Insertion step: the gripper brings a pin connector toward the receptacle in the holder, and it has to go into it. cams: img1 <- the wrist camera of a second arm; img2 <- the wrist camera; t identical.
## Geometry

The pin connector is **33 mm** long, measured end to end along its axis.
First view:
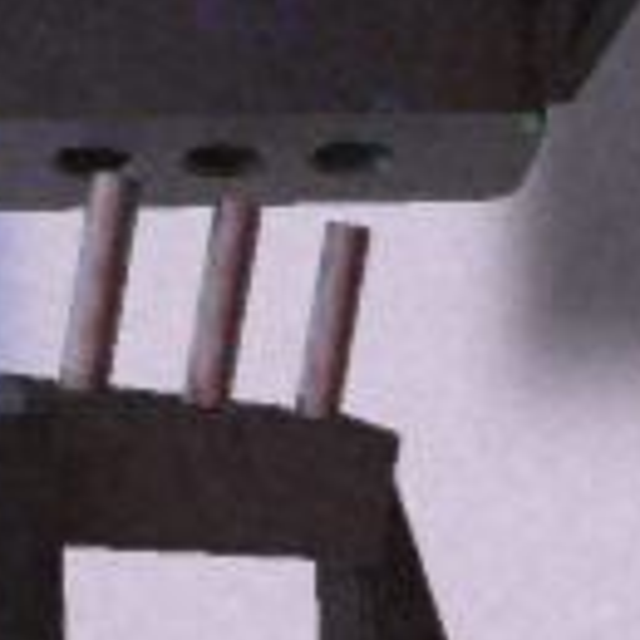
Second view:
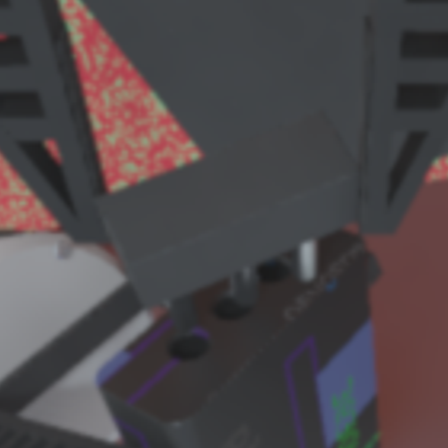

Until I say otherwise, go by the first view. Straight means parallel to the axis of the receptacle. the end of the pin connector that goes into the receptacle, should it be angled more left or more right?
left

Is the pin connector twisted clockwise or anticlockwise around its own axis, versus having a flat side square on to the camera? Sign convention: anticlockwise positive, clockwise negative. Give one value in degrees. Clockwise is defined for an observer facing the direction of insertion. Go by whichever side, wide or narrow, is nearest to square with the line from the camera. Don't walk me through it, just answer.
-21

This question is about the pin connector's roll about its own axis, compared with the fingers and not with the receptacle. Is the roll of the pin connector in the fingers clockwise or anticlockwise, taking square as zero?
anticlockwise

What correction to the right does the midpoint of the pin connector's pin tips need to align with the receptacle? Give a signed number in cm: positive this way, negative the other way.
-0.14

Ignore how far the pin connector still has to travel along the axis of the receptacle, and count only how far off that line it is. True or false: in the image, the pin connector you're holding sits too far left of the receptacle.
False

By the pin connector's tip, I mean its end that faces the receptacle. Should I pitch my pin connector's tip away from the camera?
Yes.

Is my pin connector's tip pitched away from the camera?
No.

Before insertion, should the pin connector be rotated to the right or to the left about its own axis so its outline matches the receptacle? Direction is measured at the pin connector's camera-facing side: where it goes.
left

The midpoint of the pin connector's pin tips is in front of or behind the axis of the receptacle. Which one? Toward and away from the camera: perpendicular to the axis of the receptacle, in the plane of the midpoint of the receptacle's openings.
behind

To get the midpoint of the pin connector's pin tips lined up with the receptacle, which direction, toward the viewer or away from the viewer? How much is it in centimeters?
toward, 0.29 cm
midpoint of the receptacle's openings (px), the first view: (223, 161)
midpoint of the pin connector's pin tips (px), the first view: (239, 202)
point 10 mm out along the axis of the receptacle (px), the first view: (224, 263)
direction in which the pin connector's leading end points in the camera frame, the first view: [0.17, -0.98, -0.03]
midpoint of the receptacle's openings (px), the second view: (232, 305)
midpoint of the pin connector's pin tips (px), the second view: (246, 295)
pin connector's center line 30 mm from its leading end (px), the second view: (232, 195)
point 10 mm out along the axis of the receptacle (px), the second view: (222, 263)
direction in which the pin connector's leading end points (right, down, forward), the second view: [-0.05, 0.39, 0.92]
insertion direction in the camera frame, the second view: [0.07, 0.67, 0.74]
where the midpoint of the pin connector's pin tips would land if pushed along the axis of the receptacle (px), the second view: (248, 306)
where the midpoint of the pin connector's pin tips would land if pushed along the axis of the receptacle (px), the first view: (239, 173)

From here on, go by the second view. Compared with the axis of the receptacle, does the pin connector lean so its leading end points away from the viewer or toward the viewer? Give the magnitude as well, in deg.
away, 20°

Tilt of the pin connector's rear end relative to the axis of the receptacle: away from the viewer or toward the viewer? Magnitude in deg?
toward, 20°

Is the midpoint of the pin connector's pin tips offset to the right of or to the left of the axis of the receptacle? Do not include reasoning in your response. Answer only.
right
